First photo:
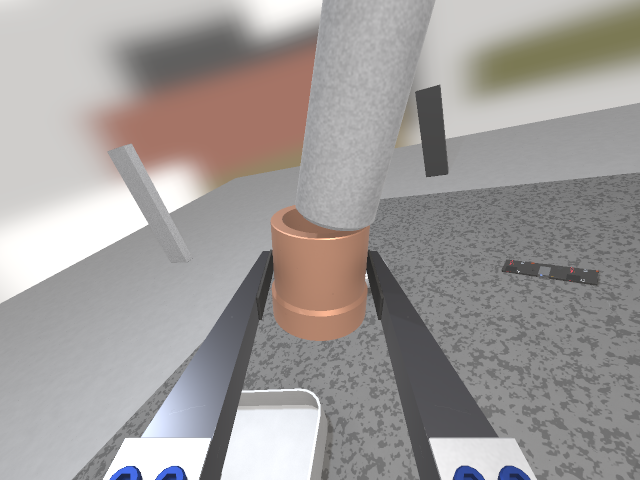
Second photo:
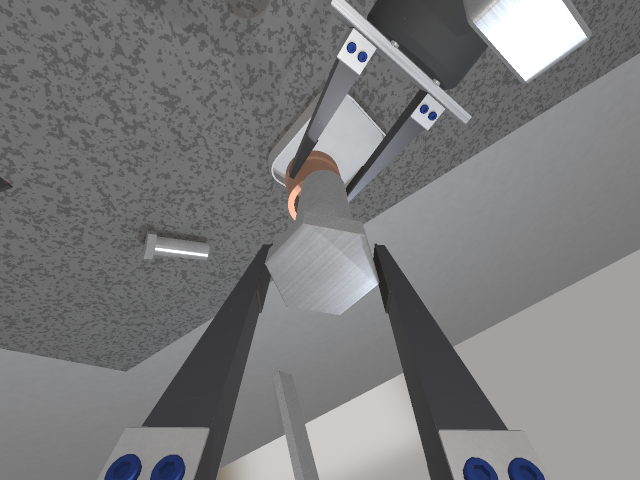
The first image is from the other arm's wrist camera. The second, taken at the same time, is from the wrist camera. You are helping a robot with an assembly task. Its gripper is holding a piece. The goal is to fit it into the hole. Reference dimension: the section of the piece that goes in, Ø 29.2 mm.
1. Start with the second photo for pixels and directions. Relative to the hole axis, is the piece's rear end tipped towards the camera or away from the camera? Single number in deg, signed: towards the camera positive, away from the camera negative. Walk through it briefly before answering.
Tip at (323, 190)
50 mm back along its center line: (323, 224)
If it were straight, that would be at (332, 234)
The difference has a component of 11.3 px towards the camera
At about 1.56 px/mm, that's 11.3 / 1.56 = 7.2 mm
Its rear end leans asin(7.2 / 50) = 8° that way, so its tip points away from the camera
Answer: 8
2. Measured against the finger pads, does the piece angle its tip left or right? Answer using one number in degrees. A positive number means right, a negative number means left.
0
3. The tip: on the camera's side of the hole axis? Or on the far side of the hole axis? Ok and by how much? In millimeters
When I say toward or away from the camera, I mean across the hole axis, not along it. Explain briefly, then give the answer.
The second photo: tip at (323, 190), hole at (316, 204)
The first photo: tip at (334, 214), hole at (320, 217)
Let g be the gap along the axis, d the offset away from the second photo's camera, and s the offset to the right in the second photo
s ≈ 6.2 mm
In the second photo it looks -8.6 mm out along the axis: 0.51 g + 0.86 d - 0.02 s = -8.6
In the first photo it looks 1.2 mm out along the axis: 0.93 g + 0.26 d - 0.25 s = 1.2
Solving: g = 6.8 mm, d = -13.9 mm
Answer: camera's side, 13.9 mm
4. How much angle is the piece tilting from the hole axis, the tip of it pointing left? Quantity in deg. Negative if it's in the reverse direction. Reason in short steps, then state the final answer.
Tip at (323, 190)
50 mm back along its center line: (323, 224)
If it were straight, that would be at (332, 234)
The difference has a component of 7.1 px left
At about 1.92 px/mm, that's 7.1 / 1.92 = 3.7 mm
Its rear end leans asin(3.7 / 50) = 4° that way, so its tip points right
Answer: -4
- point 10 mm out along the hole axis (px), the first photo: (320, 194)
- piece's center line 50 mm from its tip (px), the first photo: (366, 57)
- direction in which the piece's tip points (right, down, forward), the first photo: [-0.16, 0.87, 0.47]
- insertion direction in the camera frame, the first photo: [-0.01, 0.90, 0.43]
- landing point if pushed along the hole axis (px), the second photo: (322, 185)
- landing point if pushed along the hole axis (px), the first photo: (333, 231)
